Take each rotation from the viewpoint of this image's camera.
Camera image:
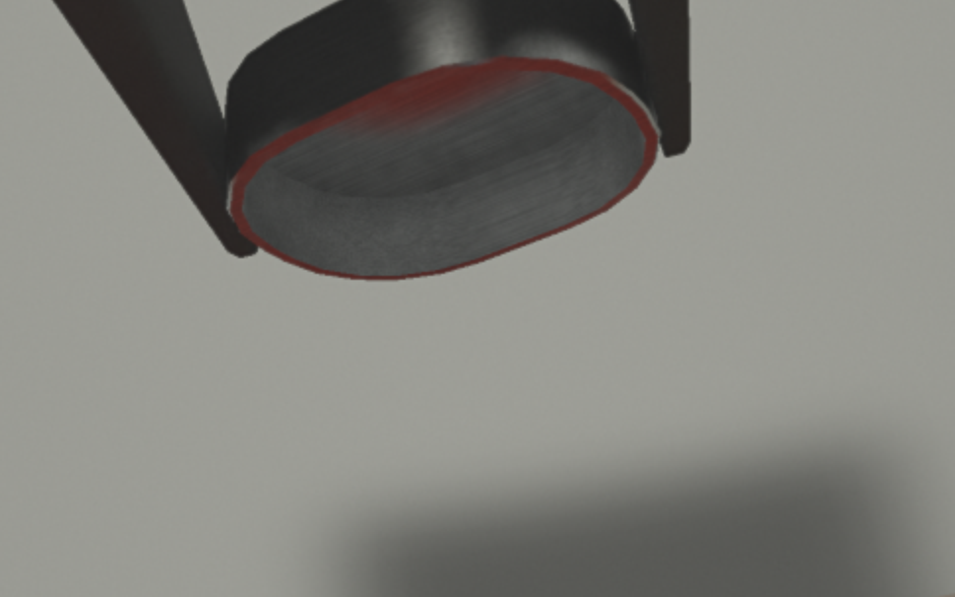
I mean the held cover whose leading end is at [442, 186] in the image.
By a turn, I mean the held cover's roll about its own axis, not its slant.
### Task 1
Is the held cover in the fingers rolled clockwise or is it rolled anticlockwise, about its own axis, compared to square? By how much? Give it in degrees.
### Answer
anticlockwise, 18°

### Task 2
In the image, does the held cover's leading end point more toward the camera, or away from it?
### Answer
toward

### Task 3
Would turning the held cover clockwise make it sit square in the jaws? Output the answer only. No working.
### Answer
yes
